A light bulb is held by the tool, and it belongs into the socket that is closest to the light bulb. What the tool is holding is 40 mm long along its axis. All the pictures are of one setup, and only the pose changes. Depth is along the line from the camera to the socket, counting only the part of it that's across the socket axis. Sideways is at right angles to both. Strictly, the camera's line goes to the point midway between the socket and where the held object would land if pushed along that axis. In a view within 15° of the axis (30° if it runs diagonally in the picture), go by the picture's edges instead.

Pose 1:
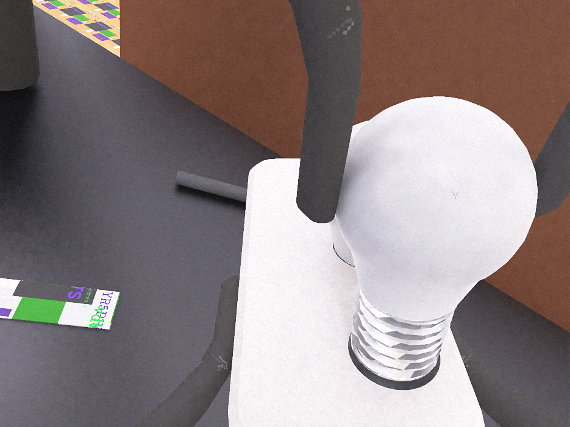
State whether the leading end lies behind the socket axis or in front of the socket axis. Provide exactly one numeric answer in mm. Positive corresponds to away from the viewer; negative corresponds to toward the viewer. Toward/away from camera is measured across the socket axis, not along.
0.1

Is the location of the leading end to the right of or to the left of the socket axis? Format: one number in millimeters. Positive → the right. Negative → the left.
-0.1

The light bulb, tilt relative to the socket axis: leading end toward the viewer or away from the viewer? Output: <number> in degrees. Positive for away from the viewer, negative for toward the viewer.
0

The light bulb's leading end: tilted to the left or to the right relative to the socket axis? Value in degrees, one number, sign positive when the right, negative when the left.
0

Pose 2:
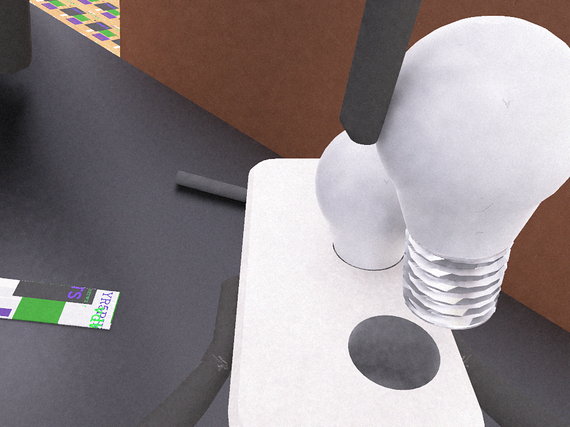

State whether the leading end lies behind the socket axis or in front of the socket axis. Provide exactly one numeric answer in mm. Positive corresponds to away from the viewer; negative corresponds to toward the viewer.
5.8

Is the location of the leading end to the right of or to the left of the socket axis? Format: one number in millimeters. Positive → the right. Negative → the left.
5.6

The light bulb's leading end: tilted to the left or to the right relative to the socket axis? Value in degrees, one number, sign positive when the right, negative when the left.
6

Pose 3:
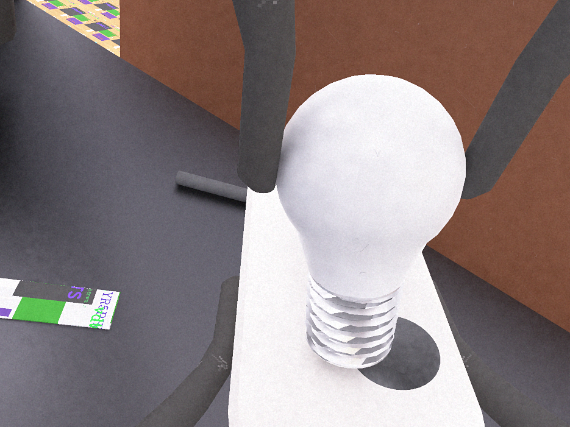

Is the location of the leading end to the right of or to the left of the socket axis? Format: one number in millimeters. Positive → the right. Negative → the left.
-7.2

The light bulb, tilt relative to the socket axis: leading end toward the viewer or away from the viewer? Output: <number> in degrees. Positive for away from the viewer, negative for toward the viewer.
-6

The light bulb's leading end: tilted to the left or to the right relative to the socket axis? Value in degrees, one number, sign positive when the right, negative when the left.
2

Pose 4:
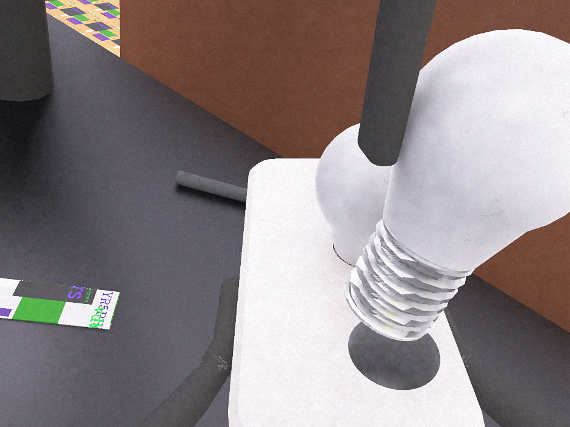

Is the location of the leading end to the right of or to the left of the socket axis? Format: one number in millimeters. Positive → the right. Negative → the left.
-2.6

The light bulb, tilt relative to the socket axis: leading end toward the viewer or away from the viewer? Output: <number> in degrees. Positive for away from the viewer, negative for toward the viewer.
-10

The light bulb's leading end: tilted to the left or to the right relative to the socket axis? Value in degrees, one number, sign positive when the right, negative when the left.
-16

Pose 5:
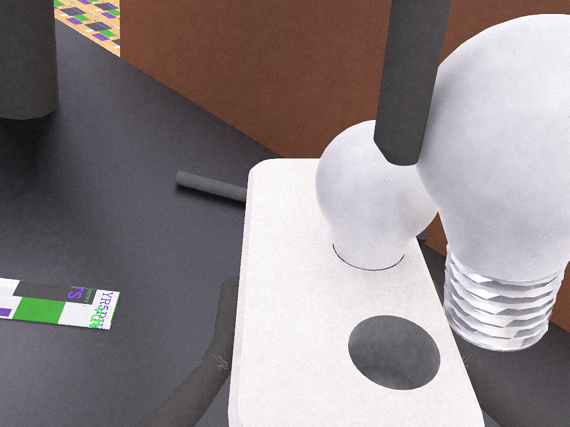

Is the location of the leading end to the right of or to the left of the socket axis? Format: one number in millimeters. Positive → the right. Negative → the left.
11.7

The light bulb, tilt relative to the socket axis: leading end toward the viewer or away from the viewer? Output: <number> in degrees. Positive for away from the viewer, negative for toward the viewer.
5

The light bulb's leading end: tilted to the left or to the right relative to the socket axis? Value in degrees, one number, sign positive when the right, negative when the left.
8

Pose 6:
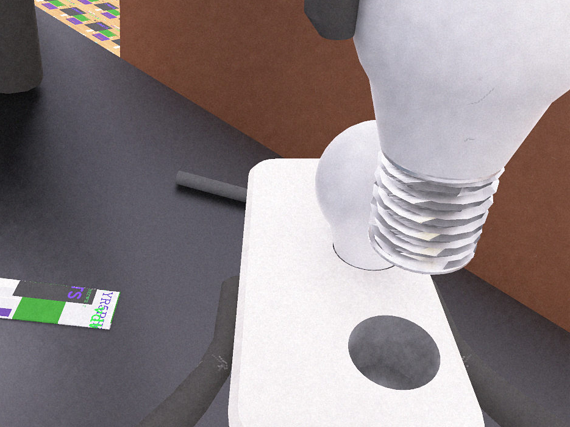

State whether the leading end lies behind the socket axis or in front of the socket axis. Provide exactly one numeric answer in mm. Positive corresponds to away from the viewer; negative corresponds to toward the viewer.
0.0

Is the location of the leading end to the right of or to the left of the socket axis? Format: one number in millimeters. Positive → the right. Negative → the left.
0.0

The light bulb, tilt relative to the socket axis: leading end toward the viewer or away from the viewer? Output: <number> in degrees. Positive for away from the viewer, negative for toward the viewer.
0

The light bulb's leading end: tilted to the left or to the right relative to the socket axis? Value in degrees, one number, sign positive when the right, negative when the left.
0

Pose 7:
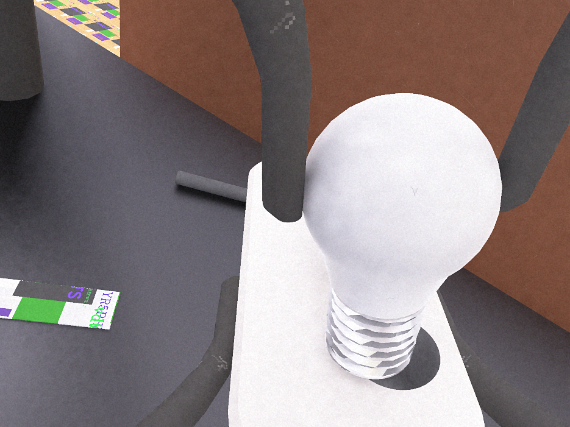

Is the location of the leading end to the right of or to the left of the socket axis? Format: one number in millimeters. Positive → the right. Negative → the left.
-4.0

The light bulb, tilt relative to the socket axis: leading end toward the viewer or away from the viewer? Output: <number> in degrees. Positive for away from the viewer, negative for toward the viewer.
0

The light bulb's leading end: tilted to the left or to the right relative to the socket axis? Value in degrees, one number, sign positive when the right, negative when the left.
0

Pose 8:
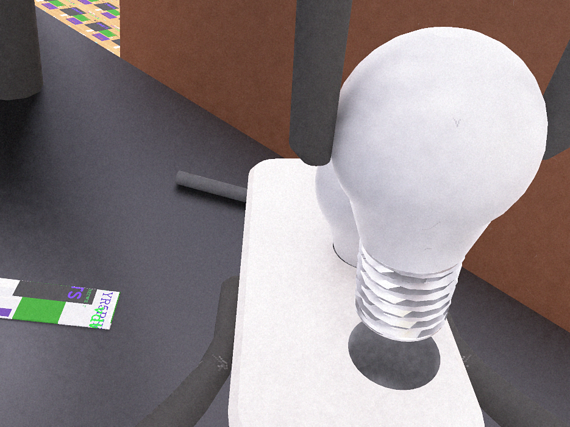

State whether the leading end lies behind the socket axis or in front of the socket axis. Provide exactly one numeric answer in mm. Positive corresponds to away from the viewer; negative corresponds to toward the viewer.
1.4

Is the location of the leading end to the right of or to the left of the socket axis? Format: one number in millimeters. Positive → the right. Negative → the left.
-0.6

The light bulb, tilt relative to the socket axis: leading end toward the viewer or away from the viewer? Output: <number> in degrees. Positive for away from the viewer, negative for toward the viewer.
1

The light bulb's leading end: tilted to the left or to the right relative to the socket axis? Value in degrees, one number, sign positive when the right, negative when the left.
2
